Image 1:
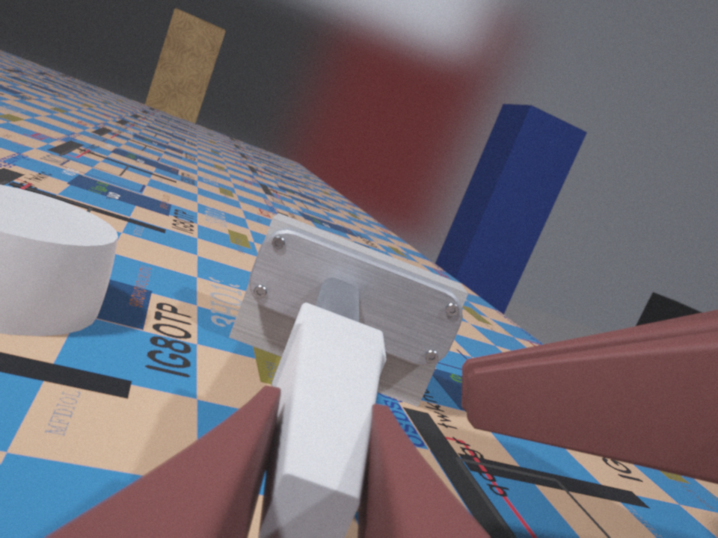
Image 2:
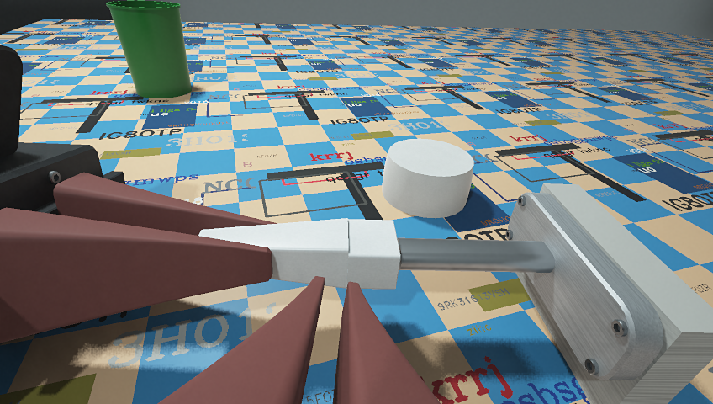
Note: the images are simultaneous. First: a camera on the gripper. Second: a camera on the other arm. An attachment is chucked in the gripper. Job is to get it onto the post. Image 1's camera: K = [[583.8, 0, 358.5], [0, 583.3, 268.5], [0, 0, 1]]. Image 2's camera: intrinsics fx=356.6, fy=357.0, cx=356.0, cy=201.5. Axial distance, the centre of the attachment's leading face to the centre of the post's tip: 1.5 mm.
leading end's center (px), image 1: (332, 345)
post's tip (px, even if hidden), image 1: (332, 343)
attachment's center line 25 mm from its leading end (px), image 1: (327, 384)
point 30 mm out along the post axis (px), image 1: (326, 391)
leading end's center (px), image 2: (394, 253)
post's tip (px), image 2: (398, 253)
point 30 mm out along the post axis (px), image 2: (317, 252)
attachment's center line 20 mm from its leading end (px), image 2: (340, 252)
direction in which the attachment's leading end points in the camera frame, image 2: [1.00, 0.03, 0.06]
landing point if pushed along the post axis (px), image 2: (398, 253)
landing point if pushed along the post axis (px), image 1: (332, 343)
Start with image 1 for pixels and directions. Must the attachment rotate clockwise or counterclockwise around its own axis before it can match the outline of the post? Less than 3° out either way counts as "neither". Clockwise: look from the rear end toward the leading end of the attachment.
neither
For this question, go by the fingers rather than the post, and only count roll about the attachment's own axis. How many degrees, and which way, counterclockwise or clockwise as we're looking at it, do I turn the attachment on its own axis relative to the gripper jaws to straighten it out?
11.2 degrees counterclockwise
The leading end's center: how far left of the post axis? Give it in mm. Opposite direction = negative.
0
